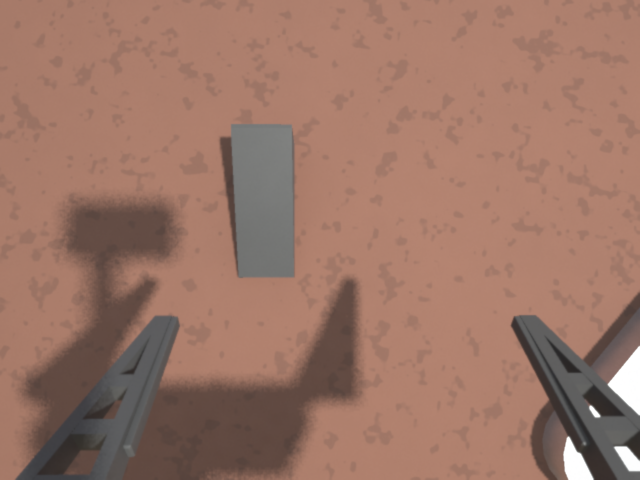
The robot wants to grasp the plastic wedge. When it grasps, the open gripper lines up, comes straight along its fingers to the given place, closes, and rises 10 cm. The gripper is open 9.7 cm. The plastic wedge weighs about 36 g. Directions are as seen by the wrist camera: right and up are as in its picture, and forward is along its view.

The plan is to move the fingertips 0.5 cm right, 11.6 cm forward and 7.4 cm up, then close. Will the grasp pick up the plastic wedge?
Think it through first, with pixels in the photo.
Open fingertips: (256, 149) and (429, 150)
Their height above the table: 0.4 cm
Way in: a finger hits the plastic wedge at (240, 174).
Answer: No.
